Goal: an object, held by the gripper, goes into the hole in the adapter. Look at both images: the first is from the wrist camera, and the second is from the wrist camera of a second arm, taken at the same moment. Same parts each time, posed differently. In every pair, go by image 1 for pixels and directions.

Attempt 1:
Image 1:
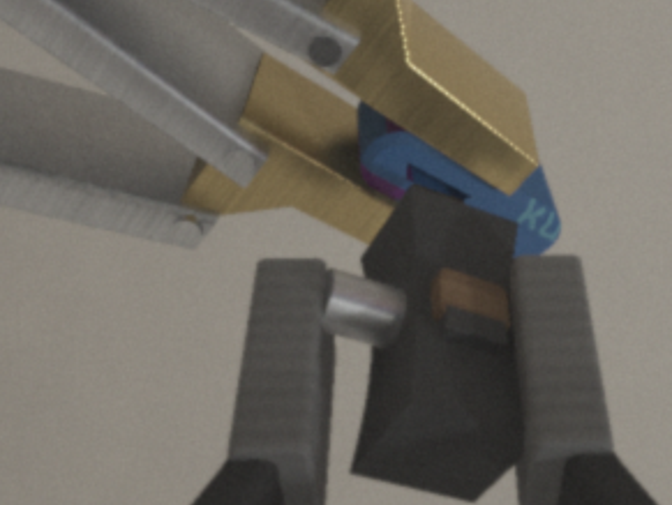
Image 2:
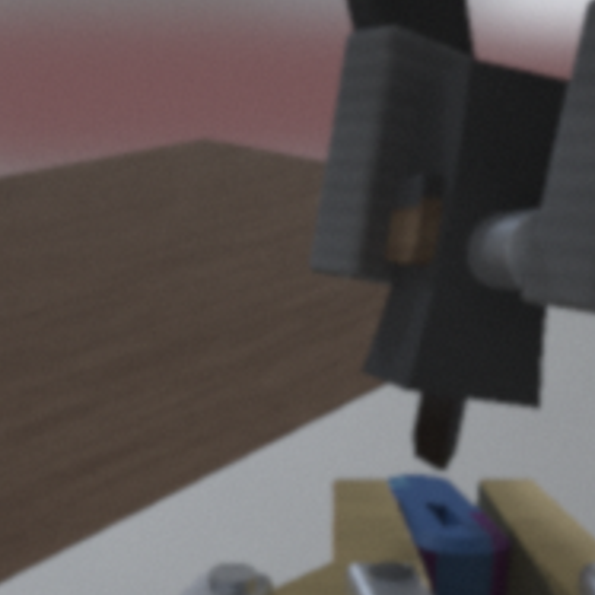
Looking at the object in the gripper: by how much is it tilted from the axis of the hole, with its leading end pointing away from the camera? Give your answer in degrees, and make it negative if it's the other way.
-7
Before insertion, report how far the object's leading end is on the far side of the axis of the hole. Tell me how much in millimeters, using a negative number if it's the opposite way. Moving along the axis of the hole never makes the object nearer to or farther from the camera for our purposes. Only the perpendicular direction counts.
-4
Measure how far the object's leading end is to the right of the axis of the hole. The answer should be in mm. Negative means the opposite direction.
0

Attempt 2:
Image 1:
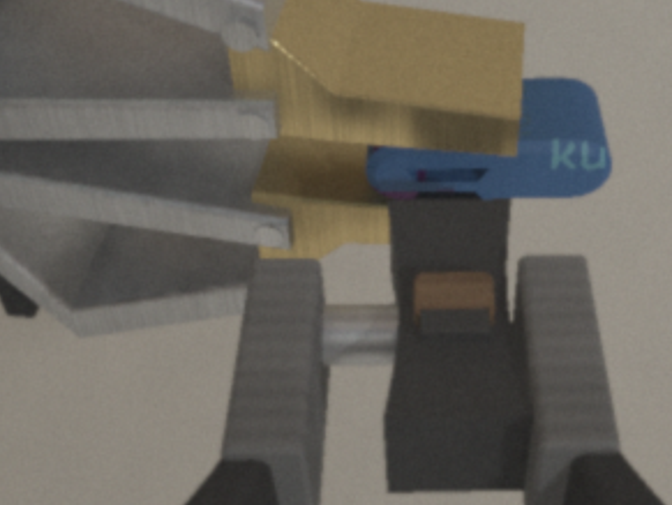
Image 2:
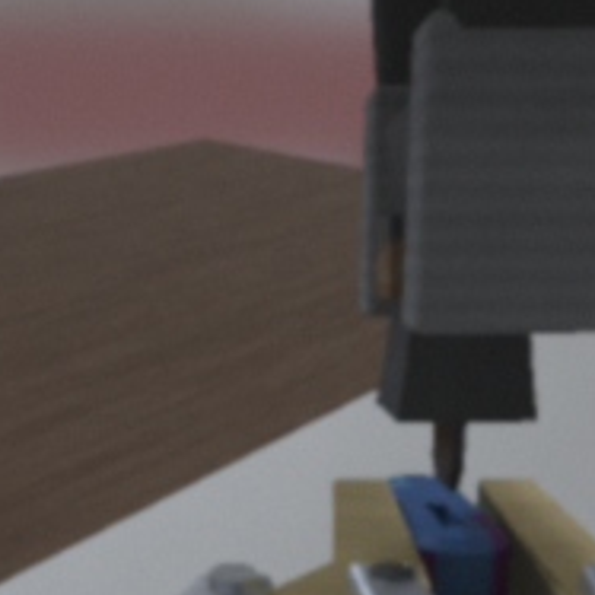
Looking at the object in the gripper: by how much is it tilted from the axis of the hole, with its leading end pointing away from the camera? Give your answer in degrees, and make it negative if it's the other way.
0
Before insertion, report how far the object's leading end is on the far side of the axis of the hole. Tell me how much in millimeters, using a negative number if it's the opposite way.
0
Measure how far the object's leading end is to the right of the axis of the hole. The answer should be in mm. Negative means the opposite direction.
0
